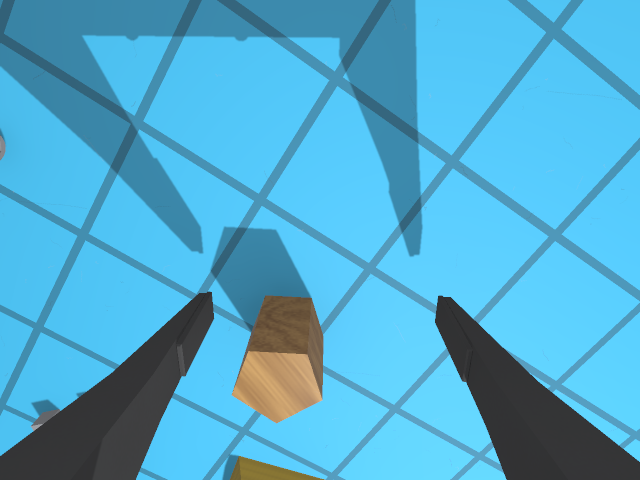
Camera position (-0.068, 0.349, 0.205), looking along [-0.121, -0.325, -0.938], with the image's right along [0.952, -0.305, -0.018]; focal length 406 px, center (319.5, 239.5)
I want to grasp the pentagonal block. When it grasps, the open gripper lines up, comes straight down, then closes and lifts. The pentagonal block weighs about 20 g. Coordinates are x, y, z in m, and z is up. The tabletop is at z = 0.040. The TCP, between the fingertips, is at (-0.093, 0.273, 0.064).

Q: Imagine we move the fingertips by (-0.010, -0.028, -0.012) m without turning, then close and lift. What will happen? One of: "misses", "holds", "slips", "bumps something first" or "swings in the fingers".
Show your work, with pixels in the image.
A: Open fingertips: (224, 350) and (421, 354)
Their height above the table: 0.012 m
Way in: clear.
The fingers overlap it by 0.030 m from their tips.
Width at the pads: 0.033 m
Once gripped, the pads press on it head-on.
Weight: about 20 g
Center of mass: (283, 351), 0.007 m horizontally from the middle of where it's gripped
The pads can hold that.
Answer: holds

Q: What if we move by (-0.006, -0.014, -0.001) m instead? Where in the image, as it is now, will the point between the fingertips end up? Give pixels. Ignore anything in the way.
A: (319, 337)
